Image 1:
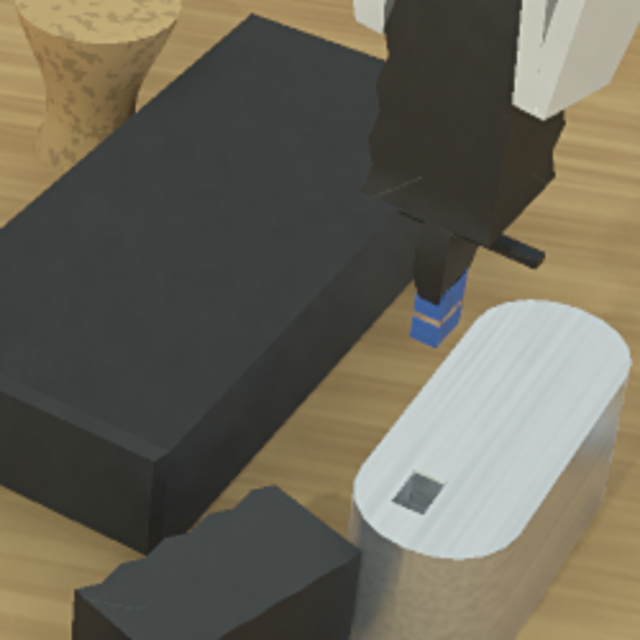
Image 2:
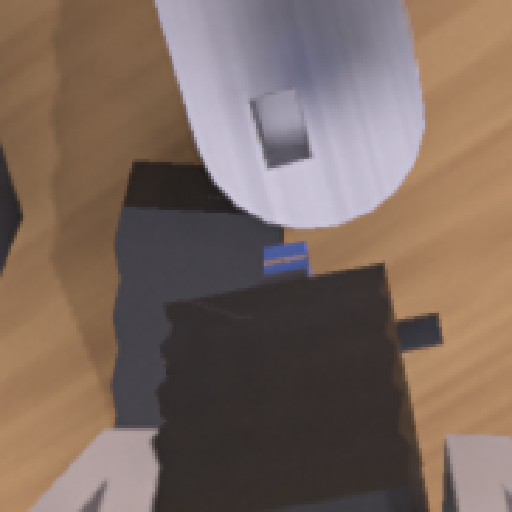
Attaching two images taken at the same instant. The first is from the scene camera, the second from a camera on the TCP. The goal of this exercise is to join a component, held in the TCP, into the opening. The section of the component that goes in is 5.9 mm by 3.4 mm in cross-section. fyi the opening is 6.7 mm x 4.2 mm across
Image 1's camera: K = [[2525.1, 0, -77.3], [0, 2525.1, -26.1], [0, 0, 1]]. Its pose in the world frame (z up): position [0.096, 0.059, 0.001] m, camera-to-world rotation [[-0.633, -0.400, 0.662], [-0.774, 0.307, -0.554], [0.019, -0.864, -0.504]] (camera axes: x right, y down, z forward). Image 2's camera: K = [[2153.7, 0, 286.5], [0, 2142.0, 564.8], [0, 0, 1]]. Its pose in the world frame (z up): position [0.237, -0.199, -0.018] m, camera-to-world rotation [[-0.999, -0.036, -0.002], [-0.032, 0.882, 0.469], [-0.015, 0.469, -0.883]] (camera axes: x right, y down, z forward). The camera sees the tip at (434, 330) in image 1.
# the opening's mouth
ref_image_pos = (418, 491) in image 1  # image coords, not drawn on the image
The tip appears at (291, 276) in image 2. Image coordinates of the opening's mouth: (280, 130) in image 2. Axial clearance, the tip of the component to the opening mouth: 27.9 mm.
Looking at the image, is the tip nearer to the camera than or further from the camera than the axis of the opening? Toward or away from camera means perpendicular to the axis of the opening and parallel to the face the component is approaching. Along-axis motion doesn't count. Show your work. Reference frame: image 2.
Image 2: tip at (291, 276), opening at (280, 130)
Image 1: tip at (434, 330), opening at (418, 491)
Let g be the gap along the axis, d the offset away from image 2's camera, and s the offset to the right in image 2
s ≈ 1.6 mm
In image 2 it looks 11.6 mm out along the axis: 0.28 g + 0.96 d - 0.01 s = 11.6
In image 1 it looks 18.6 mm out along the axis: 0.76 g - 0.53 d - 0.38 s = 18.6
Solving: g = 28.0 mm, d = 3.9 mm
Answer: further
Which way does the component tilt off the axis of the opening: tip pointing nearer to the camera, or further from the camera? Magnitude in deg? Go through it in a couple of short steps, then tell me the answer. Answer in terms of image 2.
If it were straight, the component would be seen about 20° from end-on
It's seen about 22° from end-on
Its back end leans 22 - 20 = 2° further from the camera, so its tip points nearer to the camera
Answer: 2° nearer
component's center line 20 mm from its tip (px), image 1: (457, 194)
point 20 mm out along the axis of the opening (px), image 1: (437, 364)
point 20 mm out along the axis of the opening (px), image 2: (276, 199)
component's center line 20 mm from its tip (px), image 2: (295, 378)
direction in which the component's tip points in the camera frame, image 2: [-0.01, -0.49, 0.87]
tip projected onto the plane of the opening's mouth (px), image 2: (295, 171)
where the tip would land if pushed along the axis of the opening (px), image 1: (406, 511)
